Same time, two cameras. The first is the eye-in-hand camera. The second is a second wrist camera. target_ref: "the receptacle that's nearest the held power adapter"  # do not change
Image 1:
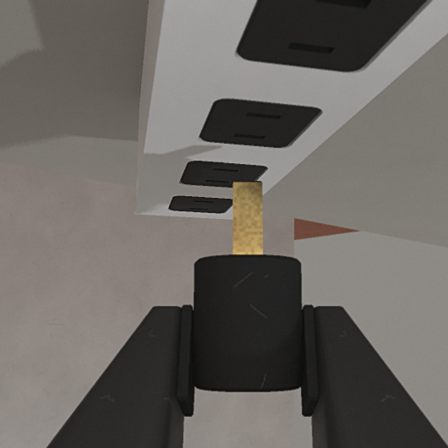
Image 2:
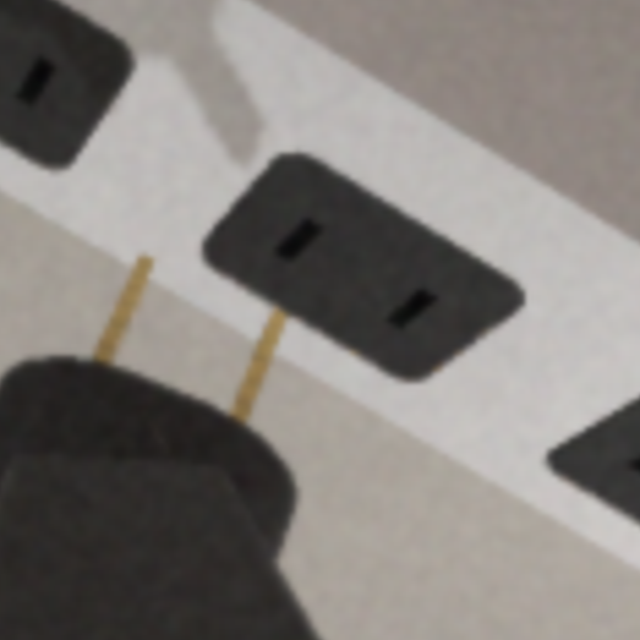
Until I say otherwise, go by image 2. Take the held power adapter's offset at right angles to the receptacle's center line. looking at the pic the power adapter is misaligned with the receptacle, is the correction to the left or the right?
to the right
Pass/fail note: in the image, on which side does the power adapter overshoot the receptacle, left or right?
Left
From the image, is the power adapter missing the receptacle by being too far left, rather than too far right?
Yes
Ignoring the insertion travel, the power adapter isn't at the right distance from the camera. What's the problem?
It's too close to the camera.
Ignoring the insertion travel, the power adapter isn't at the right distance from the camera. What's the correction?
Move it farther from the camera.
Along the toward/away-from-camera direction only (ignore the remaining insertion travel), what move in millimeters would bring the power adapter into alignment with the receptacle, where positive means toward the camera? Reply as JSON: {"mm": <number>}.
{"mm": -2}
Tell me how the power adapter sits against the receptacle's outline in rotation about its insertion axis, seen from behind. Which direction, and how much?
Counterclockwise, 13 degrees
